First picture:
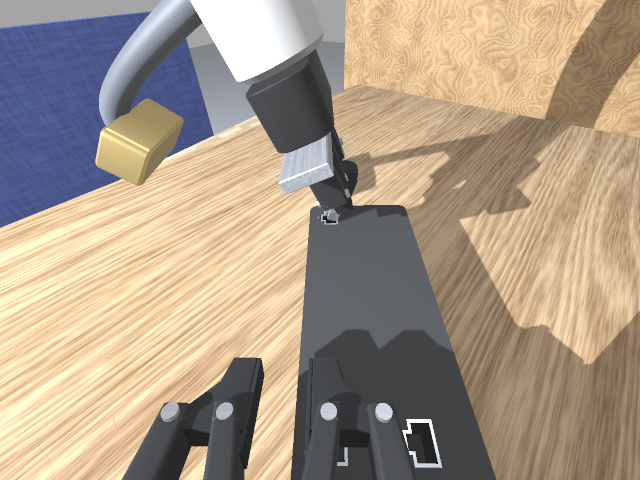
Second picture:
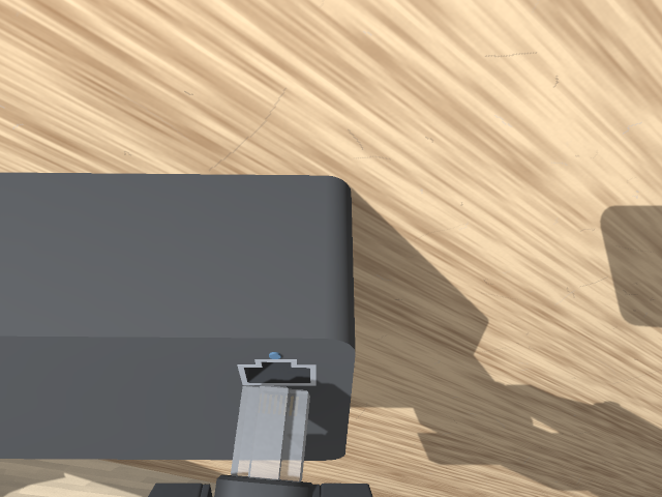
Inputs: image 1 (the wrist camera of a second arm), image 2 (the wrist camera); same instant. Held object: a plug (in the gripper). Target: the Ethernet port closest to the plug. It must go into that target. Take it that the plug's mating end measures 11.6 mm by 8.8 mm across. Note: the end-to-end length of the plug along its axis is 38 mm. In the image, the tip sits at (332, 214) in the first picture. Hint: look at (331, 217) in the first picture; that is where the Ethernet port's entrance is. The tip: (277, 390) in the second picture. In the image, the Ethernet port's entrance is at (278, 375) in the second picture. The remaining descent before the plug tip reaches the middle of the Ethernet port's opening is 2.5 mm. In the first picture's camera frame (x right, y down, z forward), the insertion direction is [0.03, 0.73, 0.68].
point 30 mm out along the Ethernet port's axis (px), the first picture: (330, 178)
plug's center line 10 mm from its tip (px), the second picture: (270, 448)
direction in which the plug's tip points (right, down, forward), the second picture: [0.09, -0.93, 0.36]
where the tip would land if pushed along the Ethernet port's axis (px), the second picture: (278, 377)
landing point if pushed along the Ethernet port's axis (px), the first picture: (332, 217)
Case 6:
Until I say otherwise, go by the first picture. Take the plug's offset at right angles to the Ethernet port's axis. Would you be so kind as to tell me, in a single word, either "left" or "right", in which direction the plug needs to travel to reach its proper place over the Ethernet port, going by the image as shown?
left
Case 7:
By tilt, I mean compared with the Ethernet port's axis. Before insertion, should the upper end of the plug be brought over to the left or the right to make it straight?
left
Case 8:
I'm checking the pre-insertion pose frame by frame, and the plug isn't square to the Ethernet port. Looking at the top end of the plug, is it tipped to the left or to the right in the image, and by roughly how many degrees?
To the right, about 15°
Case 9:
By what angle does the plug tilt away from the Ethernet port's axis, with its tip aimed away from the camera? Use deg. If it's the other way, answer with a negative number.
+5
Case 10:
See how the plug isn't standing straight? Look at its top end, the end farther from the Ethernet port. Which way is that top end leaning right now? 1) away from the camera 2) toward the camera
2
